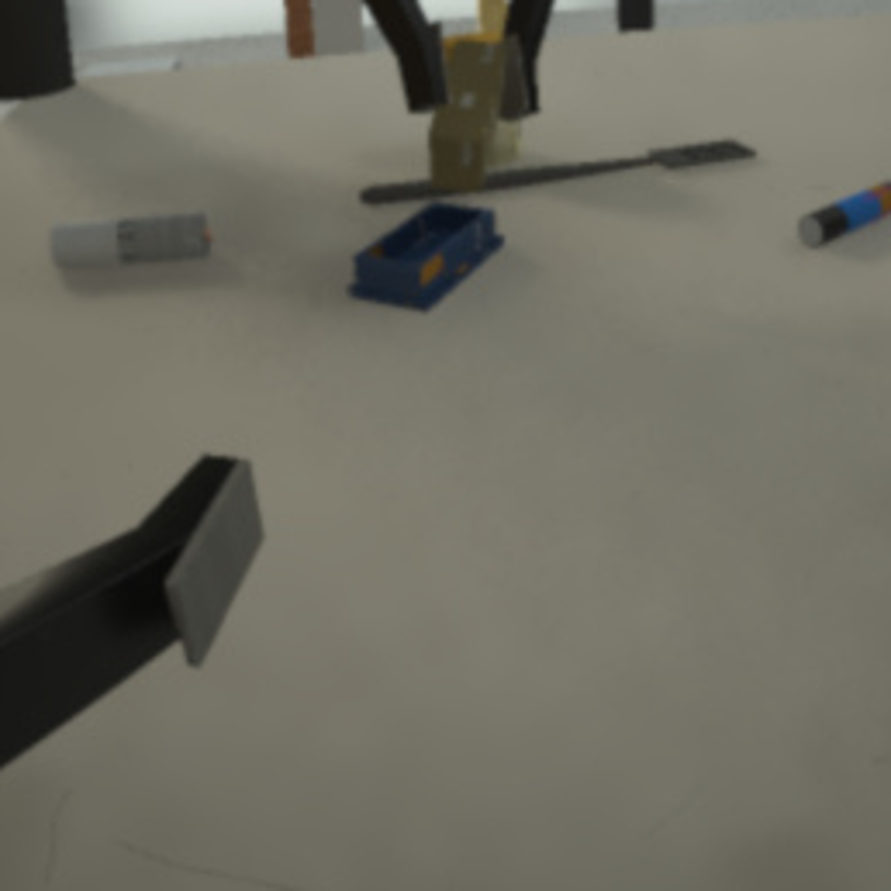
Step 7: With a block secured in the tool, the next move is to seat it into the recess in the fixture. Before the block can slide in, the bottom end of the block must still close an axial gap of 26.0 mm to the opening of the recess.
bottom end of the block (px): (467, 139)
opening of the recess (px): (427, 232)
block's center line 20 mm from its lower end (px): (469, 88)
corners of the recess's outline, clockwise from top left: (362, 254), (435, 204), (485, 211), (417, 264)
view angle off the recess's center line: 68 degrees
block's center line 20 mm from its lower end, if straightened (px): (464, 70)
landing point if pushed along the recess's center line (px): (472, 224)

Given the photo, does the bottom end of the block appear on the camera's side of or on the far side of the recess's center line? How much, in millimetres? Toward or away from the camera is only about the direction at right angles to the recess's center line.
Can't tell exactly from this view: probably between 2.0 mm to the camera's side and 10.0 mm to the far side. A closer look or another angle would help.

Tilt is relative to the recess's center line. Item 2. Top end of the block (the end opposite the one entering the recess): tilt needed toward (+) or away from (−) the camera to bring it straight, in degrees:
-30°

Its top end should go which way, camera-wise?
Away from the camera.

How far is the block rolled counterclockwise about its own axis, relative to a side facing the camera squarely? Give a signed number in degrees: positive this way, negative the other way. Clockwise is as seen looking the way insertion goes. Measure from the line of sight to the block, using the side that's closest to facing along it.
-9

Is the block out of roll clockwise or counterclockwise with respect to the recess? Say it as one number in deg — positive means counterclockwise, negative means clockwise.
16

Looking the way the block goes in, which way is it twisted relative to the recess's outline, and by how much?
Counterclockwise, 16°

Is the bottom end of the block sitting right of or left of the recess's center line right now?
right

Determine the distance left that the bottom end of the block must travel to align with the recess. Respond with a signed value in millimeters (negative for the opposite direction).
13.2

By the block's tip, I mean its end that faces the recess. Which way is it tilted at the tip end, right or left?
left

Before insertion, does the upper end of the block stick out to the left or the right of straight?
right
